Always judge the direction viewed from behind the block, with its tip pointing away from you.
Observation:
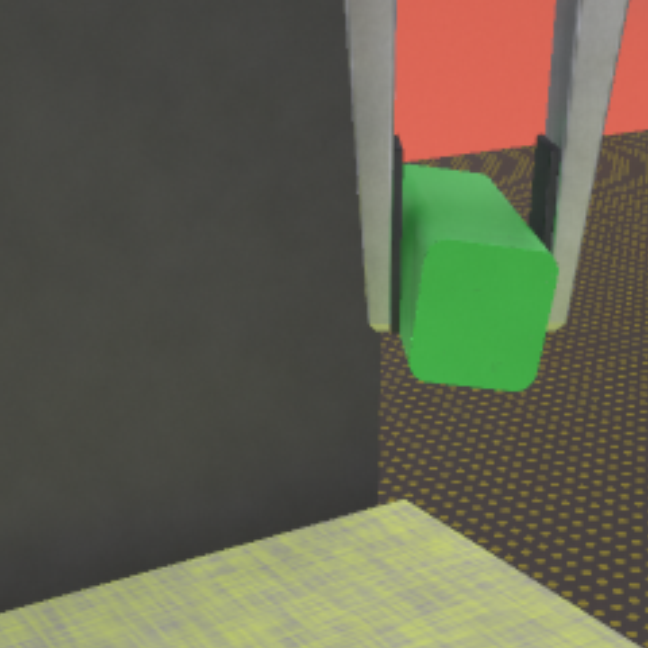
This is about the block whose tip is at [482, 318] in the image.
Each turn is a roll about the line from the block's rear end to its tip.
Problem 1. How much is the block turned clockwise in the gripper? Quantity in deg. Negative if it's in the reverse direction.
-7.2
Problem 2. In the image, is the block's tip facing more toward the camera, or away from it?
toward
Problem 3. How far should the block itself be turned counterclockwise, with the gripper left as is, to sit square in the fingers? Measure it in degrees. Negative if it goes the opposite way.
-7.2
